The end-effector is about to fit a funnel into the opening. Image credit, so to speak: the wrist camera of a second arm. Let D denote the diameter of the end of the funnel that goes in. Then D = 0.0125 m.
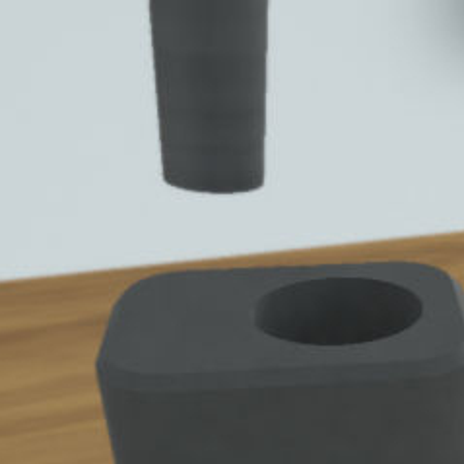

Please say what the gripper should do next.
Swing the funnel's back end 6° left, pivoting on its leading end. Move the funnel 11.0 mm right and 8.2 mm closer to the camera. Then push it straight in.
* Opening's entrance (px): (337, 309)
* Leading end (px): (214, 180)
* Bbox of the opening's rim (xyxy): [250, 277, 423, 345]
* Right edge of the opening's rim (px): (422, 303)
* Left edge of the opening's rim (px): (250, 315)
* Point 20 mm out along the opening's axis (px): (322, 106)
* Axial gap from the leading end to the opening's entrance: 11.3 mm
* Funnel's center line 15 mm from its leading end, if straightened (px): (193, 19)
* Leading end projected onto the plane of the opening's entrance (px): (227, 286)
